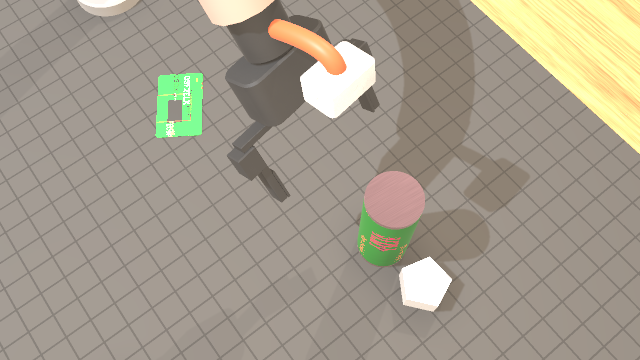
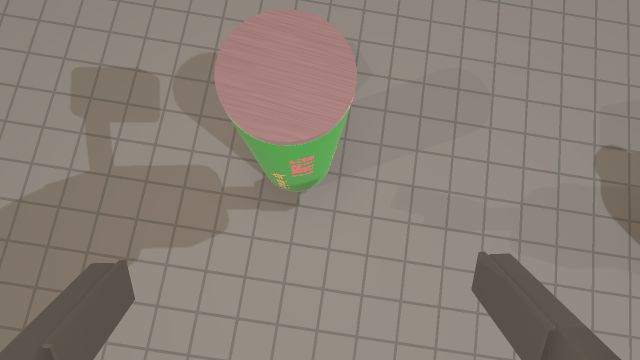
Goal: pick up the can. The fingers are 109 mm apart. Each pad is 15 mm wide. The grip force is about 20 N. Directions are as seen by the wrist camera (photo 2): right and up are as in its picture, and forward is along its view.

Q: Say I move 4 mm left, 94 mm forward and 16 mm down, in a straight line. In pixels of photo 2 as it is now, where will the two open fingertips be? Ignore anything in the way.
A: (214, 259) and (396, 255)

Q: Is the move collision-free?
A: Yes

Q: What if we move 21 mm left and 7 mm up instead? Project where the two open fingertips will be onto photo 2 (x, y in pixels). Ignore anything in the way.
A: (63, 257) and (409, 249)

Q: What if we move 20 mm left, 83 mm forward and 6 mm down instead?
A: (179, 245) and (372, 241)

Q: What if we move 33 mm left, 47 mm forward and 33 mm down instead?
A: (116, 322) and (356, 315)

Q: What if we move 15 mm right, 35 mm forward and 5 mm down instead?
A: (215, 267) and (472, 261)
